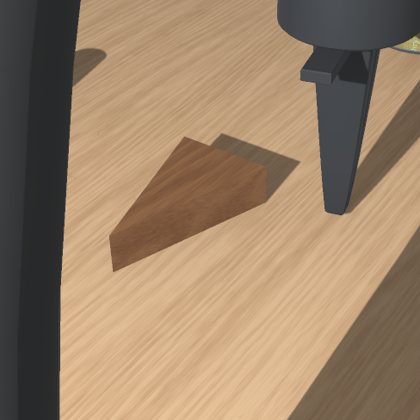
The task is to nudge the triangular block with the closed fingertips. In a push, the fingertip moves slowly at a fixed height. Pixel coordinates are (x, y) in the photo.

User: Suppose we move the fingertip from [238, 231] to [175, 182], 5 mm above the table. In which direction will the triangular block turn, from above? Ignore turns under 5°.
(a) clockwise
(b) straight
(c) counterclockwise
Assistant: c
